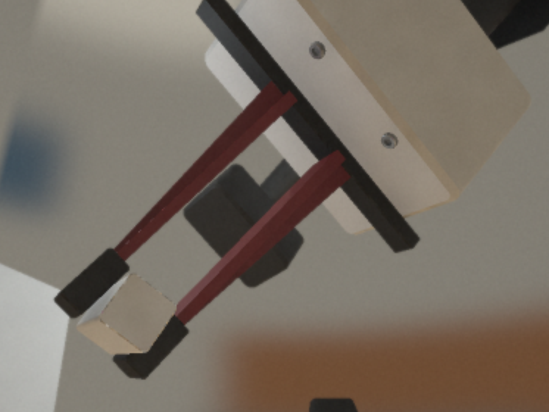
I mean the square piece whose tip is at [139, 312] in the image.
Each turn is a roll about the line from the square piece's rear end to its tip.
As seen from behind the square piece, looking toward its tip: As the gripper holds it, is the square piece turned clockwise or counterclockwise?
clockwise
